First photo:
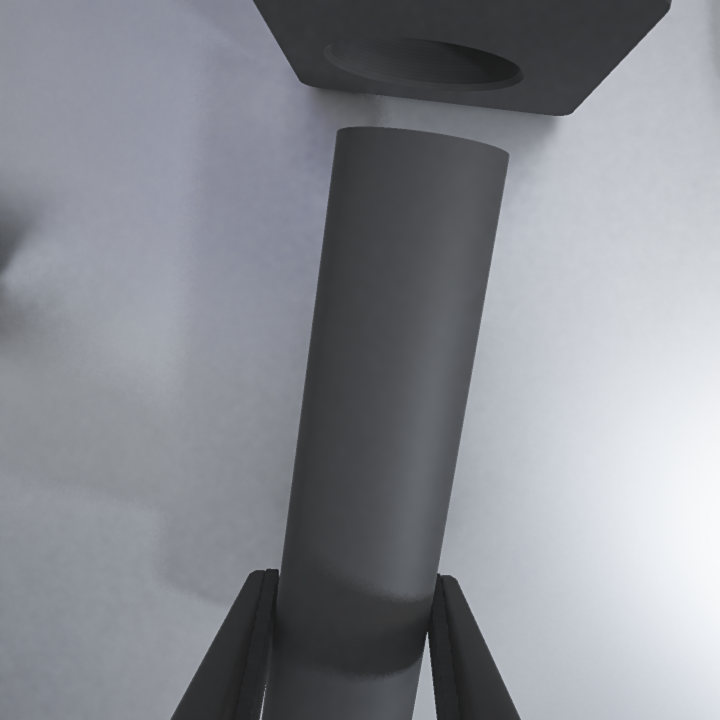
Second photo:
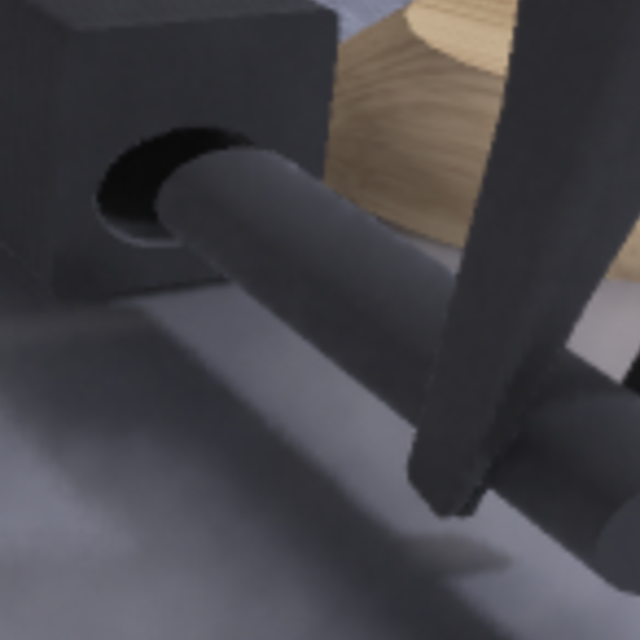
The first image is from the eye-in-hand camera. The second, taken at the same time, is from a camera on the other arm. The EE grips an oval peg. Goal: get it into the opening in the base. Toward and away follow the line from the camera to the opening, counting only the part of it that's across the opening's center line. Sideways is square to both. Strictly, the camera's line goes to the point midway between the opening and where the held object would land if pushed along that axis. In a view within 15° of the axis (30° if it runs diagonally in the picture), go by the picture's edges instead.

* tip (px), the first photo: (422, 144)
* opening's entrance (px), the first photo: (422, 66)
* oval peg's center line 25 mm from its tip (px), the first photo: (397, 314)
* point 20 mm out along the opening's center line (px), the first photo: (402, 205)
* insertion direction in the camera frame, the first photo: [0.14, -0.98, -0.15]
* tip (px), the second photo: (231, 197)
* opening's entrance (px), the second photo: (182, 187)
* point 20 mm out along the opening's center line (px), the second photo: (248, 237)
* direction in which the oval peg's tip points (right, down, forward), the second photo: [-0.43, -0.37, 0.83]
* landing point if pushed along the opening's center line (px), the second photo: (194, 169)
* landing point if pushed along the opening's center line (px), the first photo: (435, 61)

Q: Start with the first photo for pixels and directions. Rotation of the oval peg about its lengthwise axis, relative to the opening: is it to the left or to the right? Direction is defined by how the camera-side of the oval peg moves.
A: right

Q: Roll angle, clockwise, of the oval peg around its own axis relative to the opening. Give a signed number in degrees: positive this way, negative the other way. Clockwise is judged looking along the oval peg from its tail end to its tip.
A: 5

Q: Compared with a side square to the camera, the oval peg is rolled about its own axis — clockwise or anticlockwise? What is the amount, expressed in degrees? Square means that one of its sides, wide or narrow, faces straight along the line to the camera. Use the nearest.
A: 4° clockwise

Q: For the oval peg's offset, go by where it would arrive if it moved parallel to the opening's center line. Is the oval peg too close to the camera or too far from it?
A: Too close

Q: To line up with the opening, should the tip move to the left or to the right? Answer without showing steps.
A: left
